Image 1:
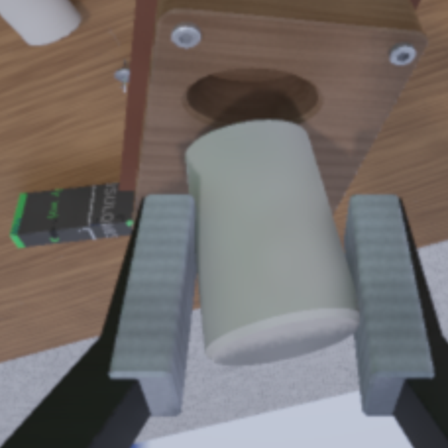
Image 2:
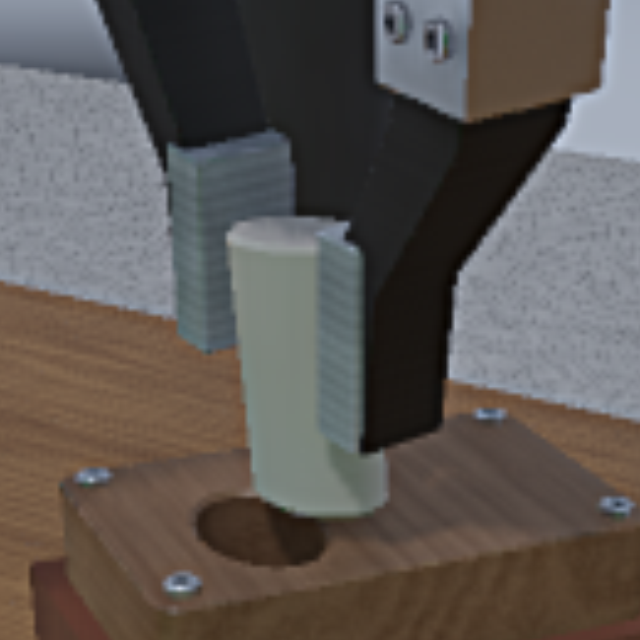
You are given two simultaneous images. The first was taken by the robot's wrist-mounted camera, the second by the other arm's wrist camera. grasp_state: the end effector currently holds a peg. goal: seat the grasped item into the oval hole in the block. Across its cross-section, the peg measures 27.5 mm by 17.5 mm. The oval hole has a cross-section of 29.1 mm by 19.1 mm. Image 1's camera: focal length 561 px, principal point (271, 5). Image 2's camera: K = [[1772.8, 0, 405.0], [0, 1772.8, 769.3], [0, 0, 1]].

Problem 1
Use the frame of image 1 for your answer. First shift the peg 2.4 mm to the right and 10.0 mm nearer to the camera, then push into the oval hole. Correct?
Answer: Not yet. Tilt the peg's tail end 5° to the left, pivoting on its leading end. Roll it 12° clockwise, as seen from its tail end. Then make that move, and guide it straight in.
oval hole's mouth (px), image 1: (254, 101)
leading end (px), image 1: (246, 143)
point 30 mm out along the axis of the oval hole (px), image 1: (268, 234)
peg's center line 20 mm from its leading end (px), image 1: (263, 225)
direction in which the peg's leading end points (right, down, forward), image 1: [-0.20, -0.62, 0.76]
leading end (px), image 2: (320, 495)
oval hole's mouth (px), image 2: (260, 526)
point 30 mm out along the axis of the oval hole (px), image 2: (255, 340)
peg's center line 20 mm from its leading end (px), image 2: (309, 371)
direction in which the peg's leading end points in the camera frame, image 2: [0.06, 0.87, 0.48]
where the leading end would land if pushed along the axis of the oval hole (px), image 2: (320, 515)
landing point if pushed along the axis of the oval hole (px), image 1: (245, 131)
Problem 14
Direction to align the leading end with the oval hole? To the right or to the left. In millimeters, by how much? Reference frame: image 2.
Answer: 9.5 mm left
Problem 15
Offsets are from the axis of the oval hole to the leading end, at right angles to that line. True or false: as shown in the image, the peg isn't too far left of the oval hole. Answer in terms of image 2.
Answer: True
